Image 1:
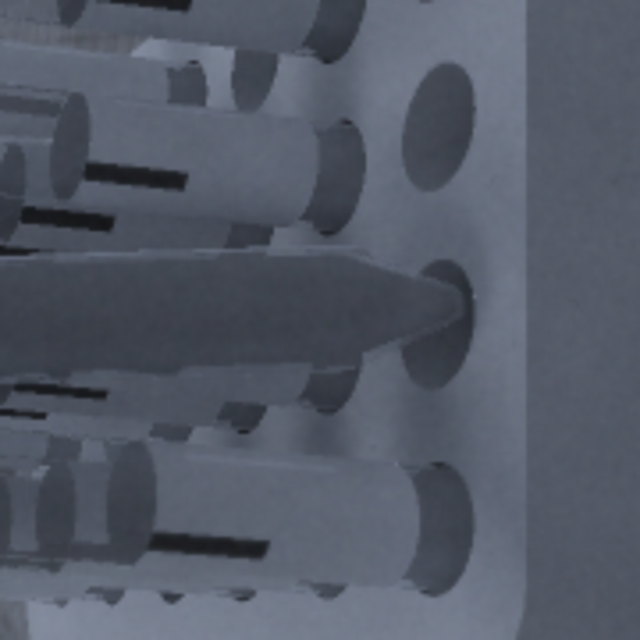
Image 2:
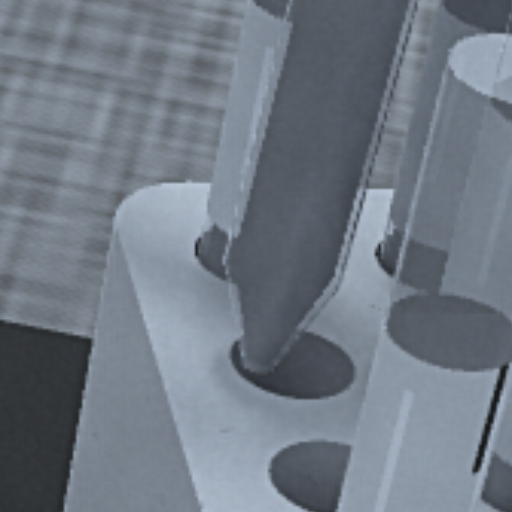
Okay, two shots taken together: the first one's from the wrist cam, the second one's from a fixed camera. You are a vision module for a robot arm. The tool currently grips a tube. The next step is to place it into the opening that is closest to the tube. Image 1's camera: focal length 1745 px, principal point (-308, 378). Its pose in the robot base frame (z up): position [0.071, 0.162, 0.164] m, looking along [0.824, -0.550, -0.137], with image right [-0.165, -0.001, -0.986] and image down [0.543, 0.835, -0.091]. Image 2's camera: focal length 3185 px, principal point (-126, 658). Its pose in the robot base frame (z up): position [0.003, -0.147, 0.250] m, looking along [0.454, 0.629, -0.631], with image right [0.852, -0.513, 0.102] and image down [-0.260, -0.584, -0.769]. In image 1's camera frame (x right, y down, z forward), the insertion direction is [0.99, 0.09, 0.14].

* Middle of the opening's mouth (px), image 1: (436, 324)
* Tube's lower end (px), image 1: (456, 303)
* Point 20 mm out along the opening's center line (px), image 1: (249, 305)
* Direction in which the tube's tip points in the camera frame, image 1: [1.00, -0.04, 0.07]
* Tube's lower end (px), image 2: (257, 366)
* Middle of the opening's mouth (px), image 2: (292, 362)
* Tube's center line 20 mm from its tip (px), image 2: (303, 192)
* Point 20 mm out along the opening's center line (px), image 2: (329, 200)
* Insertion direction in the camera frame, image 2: [-0.10, 0.77, 0.63]
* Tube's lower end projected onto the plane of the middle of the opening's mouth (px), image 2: (256, 369)
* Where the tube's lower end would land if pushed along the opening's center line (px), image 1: (460, 304)
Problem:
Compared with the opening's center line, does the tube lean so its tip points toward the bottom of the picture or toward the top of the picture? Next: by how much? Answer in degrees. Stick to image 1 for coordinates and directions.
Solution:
8° up
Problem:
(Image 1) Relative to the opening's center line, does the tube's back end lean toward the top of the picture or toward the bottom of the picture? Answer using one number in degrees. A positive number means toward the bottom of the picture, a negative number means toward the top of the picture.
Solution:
8
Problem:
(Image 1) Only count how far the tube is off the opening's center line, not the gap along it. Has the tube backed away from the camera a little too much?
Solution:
No
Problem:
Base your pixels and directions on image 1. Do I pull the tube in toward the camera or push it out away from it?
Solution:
Push it out away from the camera, 3.8 mm.
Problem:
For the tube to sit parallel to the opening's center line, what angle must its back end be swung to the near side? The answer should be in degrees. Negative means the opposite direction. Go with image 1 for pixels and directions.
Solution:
3
